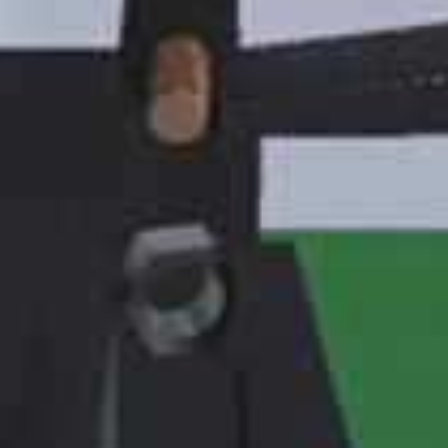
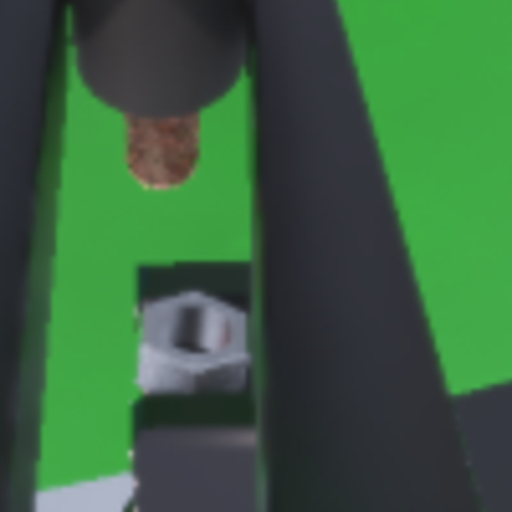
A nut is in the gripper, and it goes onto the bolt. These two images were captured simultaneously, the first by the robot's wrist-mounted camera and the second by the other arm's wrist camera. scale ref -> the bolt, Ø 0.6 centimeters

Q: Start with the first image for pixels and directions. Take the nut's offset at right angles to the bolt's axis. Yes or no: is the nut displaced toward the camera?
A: No
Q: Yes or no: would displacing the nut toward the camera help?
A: Yes
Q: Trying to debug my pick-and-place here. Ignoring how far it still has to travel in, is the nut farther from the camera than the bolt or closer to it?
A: Farther
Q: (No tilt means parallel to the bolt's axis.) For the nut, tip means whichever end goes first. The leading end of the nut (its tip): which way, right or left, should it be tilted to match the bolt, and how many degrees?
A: Right, 15°
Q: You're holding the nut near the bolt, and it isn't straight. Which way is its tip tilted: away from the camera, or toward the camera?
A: away
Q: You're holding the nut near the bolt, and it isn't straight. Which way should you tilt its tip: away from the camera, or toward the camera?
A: toward
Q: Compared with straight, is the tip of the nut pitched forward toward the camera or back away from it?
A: The tip is pitched back away from the camera.
